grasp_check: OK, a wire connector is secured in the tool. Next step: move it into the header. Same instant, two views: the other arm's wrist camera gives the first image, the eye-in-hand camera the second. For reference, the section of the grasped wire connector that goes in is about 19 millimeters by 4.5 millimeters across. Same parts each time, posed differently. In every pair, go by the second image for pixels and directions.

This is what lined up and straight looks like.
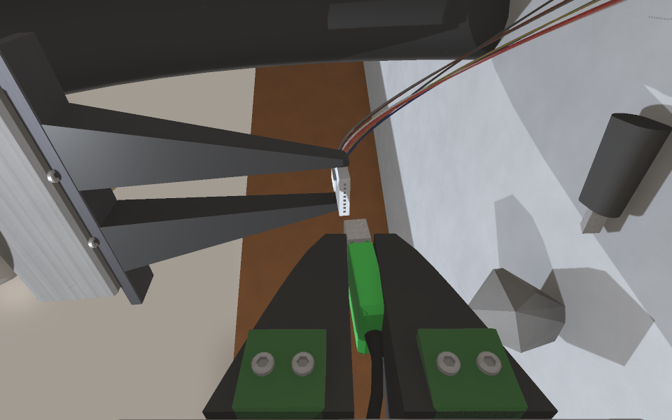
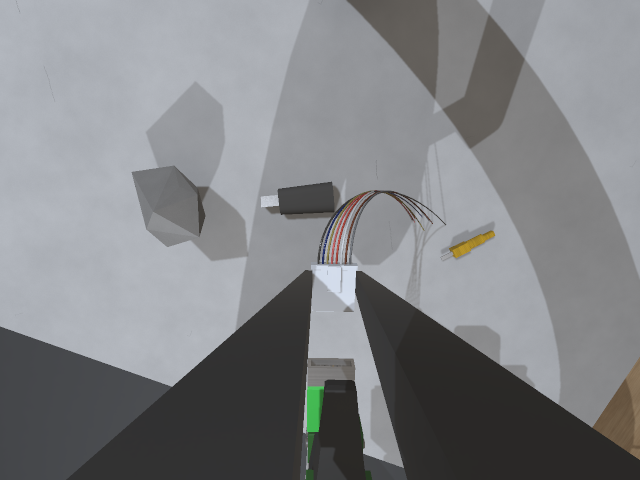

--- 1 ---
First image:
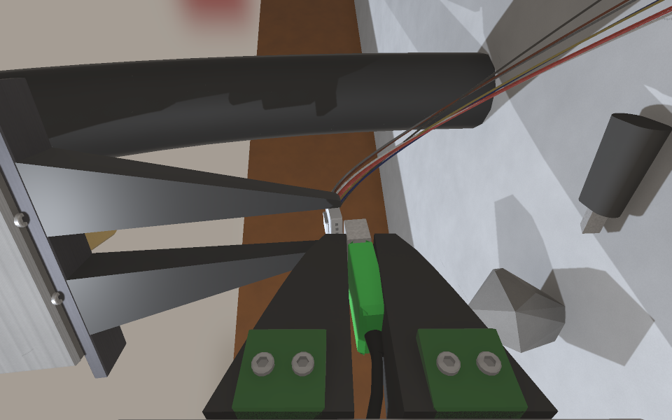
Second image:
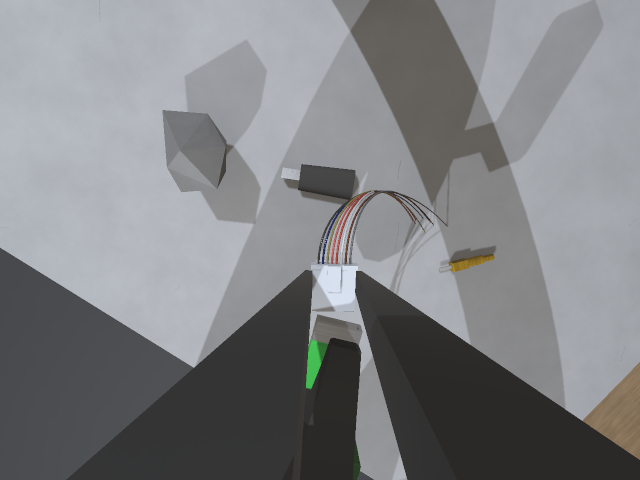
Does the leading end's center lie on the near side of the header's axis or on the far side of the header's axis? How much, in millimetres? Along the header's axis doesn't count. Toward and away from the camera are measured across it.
6 mm to the near side

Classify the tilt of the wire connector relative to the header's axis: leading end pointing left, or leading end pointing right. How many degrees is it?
13.1° right

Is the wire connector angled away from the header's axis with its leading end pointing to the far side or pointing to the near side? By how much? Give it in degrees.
3.3° to the far side

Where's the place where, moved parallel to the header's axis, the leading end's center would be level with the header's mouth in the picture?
[328, 325]

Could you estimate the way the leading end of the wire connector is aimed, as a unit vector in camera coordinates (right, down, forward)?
[-0.02, 0.98, 0.20]

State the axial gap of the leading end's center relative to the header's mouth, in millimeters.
8

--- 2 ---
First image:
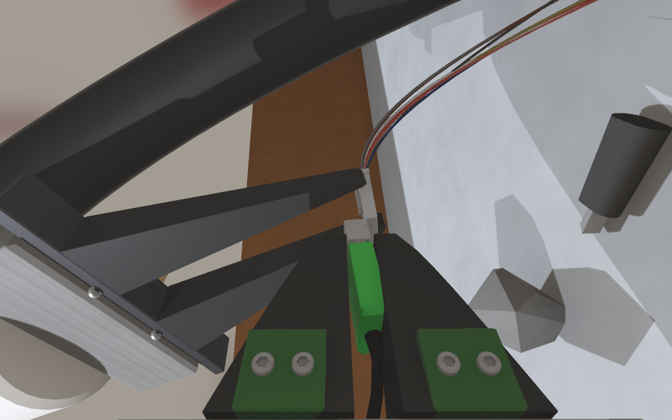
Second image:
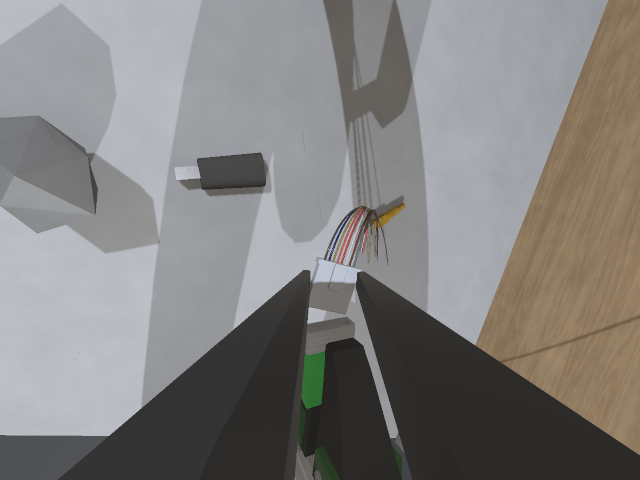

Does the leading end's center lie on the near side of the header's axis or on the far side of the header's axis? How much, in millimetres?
7 mm to the far side

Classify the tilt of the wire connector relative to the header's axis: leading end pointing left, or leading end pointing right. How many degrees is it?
15.6° left

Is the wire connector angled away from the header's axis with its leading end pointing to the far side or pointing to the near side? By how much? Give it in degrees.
7.8° to the near side

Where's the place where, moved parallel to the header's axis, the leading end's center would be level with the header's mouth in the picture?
[324, 316]

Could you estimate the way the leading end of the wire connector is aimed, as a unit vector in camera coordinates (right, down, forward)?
[-0.29, 0.95, 0.07]

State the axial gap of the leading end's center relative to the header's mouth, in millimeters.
4

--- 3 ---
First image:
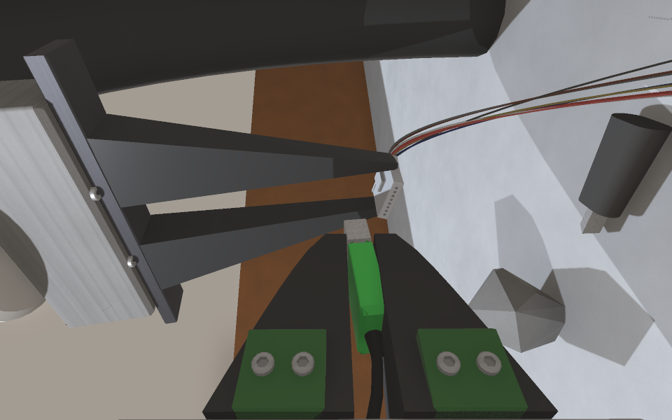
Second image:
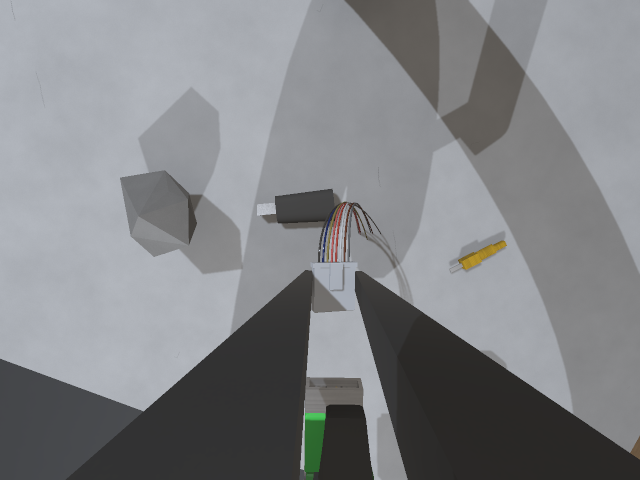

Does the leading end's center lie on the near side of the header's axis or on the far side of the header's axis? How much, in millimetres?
18 mm to the far side

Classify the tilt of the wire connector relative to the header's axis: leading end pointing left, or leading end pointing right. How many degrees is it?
0.5° right

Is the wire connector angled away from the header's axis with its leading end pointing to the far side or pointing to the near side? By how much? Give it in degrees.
5.0° to the near side

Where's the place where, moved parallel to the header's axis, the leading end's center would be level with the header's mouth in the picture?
[332, 358]

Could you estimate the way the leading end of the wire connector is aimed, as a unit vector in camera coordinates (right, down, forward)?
[-0.01, 1.00, 0.03]

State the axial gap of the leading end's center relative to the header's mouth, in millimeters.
23
